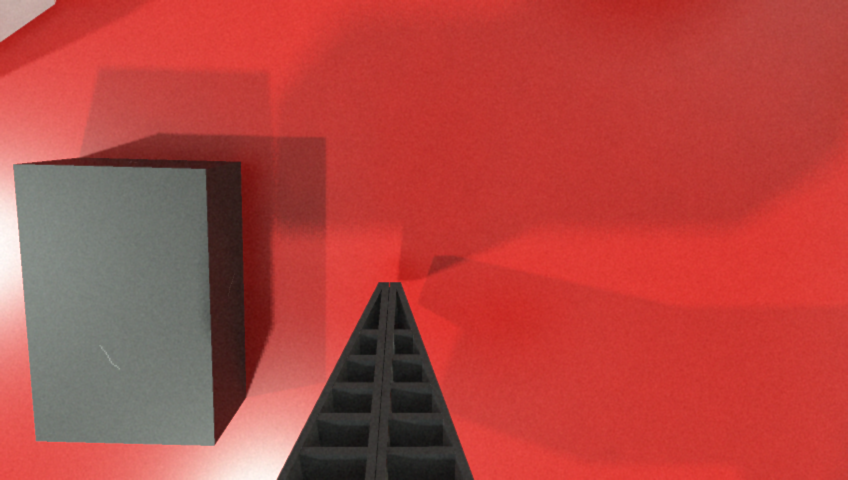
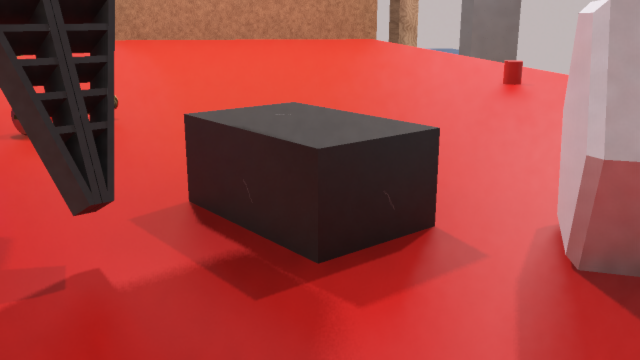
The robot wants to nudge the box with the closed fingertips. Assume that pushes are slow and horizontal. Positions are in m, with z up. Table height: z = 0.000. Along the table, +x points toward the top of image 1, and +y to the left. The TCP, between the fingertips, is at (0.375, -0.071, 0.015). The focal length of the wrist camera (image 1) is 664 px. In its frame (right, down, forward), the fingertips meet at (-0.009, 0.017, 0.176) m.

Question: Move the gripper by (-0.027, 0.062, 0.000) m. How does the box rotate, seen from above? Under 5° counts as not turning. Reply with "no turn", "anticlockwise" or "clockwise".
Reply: clockwise

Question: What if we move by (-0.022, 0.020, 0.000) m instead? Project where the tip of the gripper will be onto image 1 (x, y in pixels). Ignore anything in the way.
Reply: (316, 380)

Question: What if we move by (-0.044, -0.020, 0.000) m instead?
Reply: (462, 456)

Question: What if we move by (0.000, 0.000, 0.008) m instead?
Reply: (389, 311)

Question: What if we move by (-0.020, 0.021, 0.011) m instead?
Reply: (305, 391)
